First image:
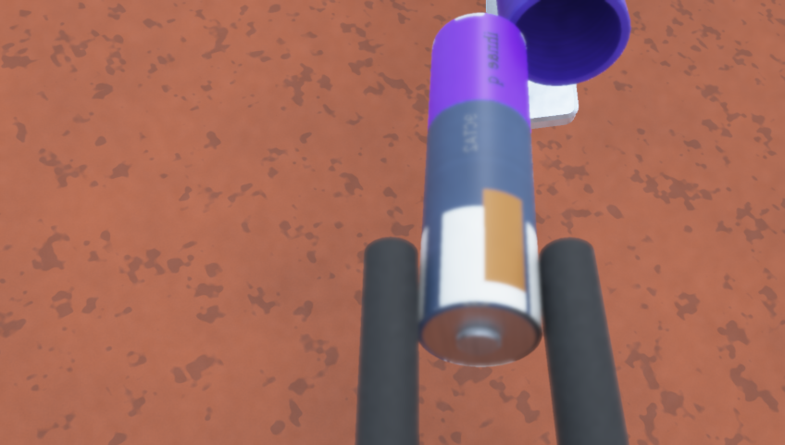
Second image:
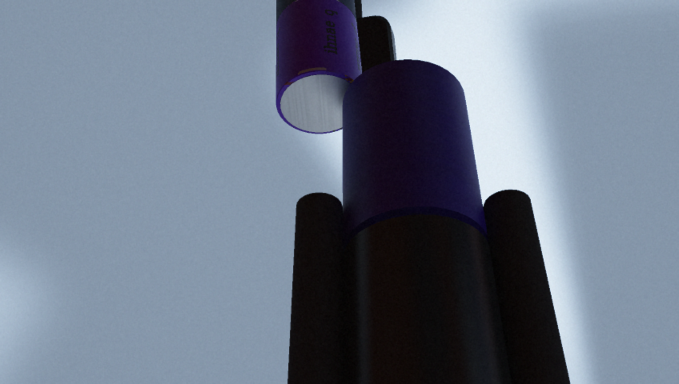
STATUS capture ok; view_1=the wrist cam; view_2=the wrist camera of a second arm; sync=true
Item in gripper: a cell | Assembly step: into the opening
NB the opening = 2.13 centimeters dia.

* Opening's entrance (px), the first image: (565, 38)
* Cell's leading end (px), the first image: (478, 50)
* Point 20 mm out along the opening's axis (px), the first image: (579, 108)
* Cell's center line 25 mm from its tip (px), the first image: (478, 141)
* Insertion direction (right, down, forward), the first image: [0.01, -0.76, 0.65]
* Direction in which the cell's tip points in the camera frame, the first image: [0.07, -0.77, 0.63]
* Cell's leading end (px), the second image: (320, 104)
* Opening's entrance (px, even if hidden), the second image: (403, 105)
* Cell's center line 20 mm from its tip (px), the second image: (317, 41)
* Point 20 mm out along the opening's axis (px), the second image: (398, 41)
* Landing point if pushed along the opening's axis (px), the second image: (320, 108)
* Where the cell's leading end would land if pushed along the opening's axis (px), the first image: (478, 47)

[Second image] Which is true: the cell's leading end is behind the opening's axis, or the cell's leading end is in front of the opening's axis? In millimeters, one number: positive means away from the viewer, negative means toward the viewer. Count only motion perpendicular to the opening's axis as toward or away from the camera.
0.2

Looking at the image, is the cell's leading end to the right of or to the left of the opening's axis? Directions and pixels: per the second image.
Left

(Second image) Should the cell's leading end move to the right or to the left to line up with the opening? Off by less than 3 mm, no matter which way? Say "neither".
Right

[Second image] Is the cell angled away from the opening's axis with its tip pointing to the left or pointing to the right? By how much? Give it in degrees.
3.1° right

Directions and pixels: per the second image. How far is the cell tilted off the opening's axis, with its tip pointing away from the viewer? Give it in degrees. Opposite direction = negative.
0.6
